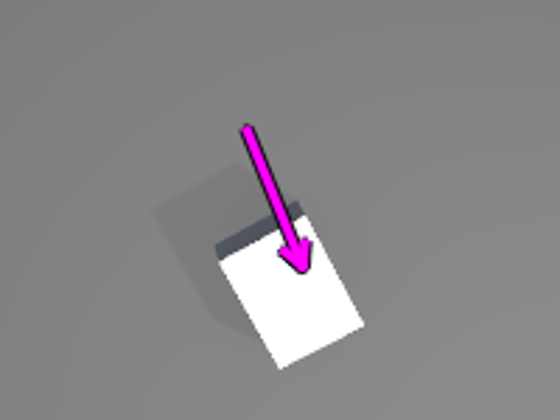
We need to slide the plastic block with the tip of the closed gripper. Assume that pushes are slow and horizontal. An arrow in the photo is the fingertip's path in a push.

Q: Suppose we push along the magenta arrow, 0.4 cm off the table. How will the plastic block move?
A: It slides, and turns clockwise by about 30° (seen from above).
